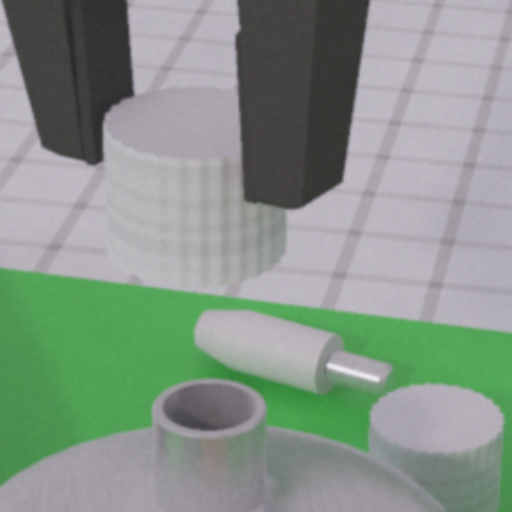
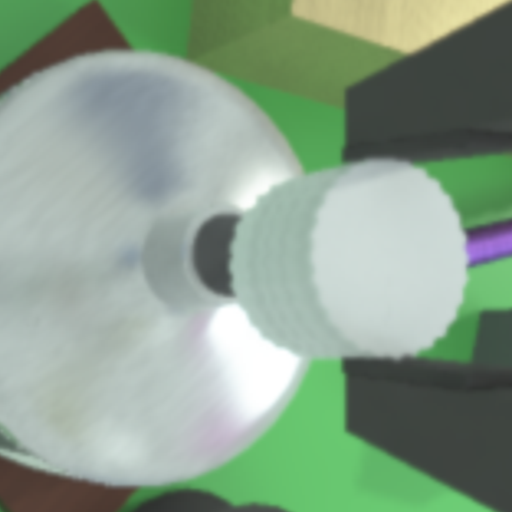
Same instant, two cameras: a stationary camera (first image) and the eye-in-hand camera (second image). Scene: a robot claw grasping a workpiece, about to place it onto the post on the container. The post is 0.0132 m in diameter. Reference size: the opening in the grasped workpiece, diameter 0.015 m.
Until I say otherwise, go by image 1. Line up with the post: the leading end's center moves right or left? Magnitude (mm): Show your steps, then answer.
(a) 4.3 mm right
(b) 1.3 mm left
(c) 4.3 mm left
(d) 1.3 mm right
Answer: Leading end at x=196, y=246, post at x=209, y=406
Gap along the axis ≈ 19.1 mm
Pushed straight on, it lands at x=197, y=393
Its miss has a component of 11.7 px left
Scale that way ≈ 8.7 px/mm
Offset = 11.7 / 8.7 = 1.3 mm
So: d

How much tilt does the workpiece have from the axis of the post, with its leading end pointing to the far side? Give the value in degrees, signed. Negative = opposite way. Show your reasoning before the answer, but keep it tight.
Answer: Leading end at x=196, y=246
10 mm back along its center line: x=196, y=164
If it were straight, that would be at x=196, y=164
The difference has a component of 0.0 px to the near side
At about 3.81 px/mm, that's 0.0 / 3.81 = 0.0 mm
Its back end leans asin(0.0 / 10) = 0° that way
So: 0

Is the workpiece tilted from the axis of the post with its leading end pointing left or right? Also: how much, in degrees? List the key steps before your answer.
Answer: Leading end at x=196, y=246
10 mm back along its center line: x=196, y=164
If it were straight, that would be at x=196, y=164
The difference has a component of 0.0 px left
At about 9.15 px/mm, that's 0.0 / 9.15 = 0.0 mm
Its back end leans asin(0.0 / 10) = 0° that way
So: 0°

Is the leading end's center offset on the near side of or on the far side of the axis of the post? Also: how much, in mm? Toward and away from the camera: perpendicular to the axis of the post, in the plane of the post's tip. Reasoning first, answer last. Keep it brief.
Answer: Image 1: leading end at x=196, y=246, post at x=209, y=406
Image 2: leading end at x=306, y=267, post at x=228, y=254
Let g be the gap along the axis, d the offset away from image 1's camera, and s the offset to the right in image 1
s ≈ -1.3 mm
In image 1 it looks 17.9 mm out along the axis: 0.86 g + 0.51 d = 17.9
In image 2 it looks 8.4 mm out along the axis: 0.52 g - 0.74 d - 0.42 s = 8.4
Solving: g = 19.1 mm, d = 2.8 mm
So: Far side, 2.8 mm
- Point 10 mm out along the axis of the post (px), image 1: x=209, y=330
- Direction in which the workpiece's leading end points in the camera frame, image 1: [-0.05, 0.88, 0.48]
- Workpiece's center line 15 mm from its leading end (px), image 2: x=392, y=257
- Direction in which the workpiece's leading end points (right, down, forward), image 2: [-0.49, 0.07, 0.87]
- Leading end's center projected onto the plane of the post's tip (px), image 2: x=219, y=276

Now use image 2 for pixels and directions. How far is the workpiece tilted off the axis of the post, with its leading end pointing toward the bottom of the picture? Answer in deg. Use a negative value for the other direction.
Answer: 0
